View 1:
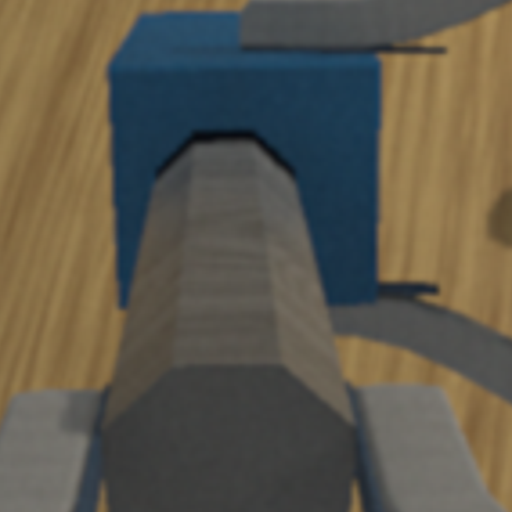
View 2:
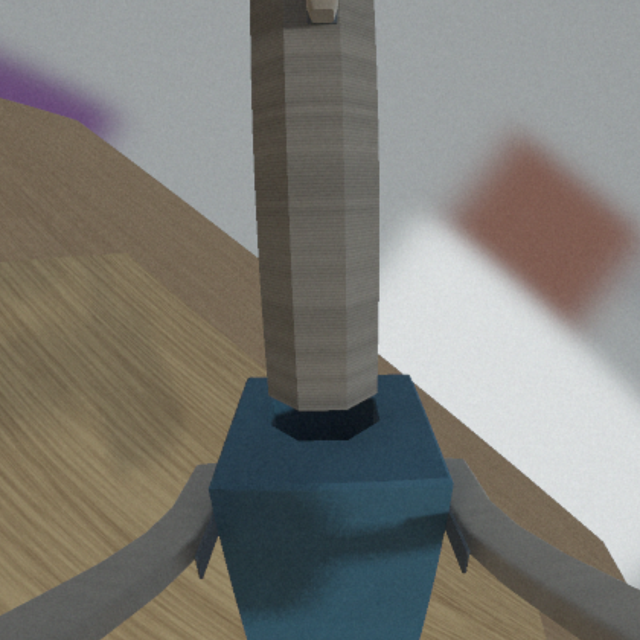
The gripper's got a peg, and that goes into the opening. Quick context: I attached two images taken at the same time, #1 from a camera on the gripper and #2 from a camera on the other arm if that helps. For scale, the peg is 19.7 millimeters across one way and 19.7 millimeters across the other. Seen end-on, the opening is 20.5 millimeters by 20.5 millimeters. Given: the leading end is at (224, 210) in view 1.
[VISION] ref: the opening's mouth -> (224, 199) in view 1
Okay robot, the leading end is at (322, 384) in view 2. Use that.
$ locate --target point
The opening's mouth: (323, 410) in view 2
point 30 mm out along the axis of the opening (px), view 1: (225, 271)
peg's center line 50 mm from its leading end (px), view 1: (227, 364)
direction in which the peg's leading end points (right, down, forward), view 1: [0.03, -0.19, 0.98]
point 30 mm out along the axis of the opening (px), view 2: (319, 255)
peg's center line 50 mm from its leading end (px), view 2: (315, 106)
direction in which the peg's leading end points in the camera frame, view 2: [0.03, 0.93, 0.37]
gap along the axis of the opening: 6 mm
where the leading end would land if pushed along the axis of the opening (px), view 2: (323, 410)
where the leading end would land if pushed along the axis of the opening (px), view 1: (224, 199)
